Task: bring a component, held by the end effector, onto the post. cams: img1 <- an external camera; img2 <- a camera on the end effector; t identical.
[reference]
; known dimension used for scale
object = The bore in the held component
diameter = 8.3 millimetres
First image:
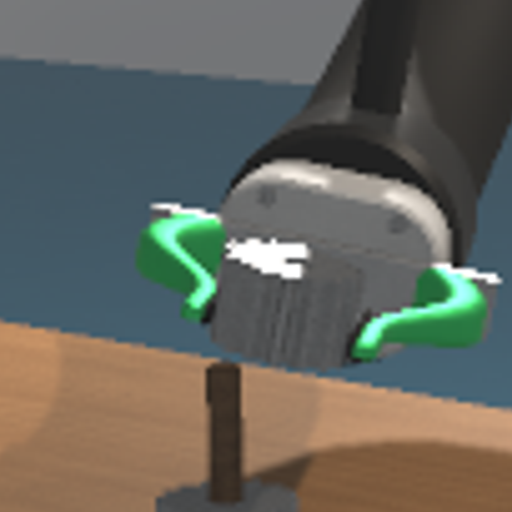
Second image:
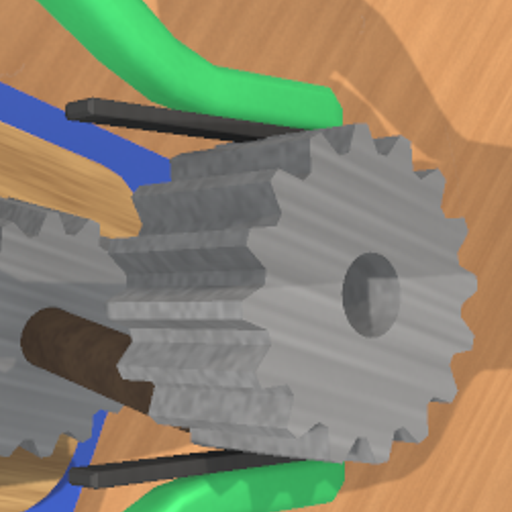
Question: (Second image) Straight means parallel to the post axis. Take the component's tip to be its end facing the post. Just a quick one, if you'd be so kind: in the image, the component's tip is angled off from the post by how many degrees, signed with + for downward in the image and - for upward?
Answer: +11°
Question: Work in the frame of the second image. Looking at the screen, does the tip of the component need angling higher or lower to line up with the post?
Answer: Higher
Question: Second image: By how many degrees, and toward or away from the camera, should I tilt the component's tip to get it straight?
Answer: 4 degrees, toward the camera.
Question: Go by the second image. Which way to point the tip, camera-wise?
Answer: Toward the camera.
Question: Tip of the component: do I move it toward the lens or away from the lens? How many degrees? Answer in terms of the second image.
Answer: Toward the lens, 4°
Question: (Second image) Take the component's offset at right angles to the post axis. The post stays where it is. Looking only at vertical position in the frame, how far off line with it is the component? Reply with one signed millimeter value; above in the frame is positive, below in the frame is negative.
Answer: +11.9 mm
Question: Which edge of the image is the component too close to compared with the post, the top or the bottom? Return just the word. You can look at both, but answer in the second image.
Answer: top
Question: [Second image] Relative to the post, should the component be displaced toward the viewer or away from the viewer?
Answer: Away from the viewer
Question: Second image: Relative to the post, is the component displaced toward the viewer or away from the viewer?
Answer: Toward the viewer
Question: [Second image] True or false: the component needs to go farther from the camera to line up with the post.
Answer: True
